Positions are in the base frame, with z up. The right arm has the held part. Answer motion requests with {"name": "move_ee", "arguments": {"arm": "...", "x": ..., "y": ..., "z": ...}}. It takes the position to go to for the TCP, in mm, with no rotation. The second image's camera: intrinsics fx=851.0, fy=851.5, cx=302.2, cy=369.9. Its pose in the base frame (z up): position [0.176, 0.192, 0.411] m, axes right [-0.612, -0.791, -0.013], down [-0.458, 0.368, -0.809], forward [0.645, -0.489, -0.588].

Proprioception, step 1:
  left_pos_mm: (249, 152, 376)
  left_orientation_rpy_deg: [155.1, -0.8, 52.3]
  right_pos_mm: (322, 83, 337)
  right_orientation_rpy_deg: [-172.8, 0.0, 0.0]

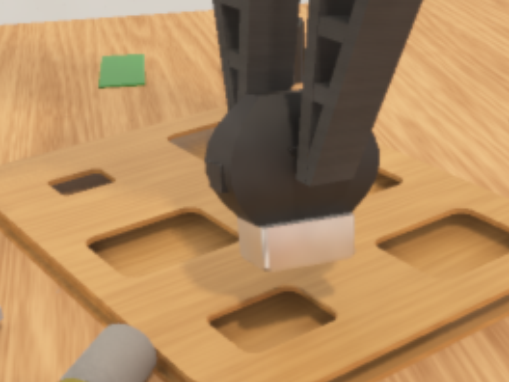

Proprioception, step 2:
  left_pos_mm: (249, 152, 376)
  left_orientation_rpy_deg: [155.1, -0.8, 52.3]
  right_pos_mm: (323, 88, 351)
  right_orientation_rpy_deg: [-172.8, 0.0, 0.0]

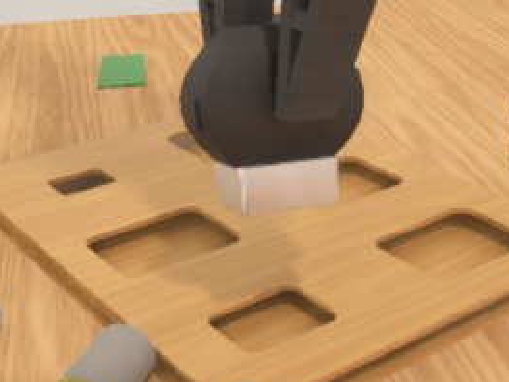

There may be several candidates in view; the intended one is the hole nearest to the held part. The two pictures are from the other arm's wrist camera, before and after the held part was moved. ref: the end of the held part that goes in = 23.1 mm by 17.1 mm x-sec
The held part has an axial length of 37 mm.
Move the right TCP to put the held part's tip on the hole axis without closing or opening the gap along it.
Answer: {"name": "move_ee", "arguments": {"arm": "right", "x": 322, "y": 92, "z": 351}}

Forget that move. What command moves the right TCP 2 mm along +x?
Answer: {"name": "move_ee", "arguments": {"arm": "right", "x": 325, "y": 88, "z": 351}}

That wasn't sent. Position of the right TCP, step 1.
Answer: (322, 83, 337)
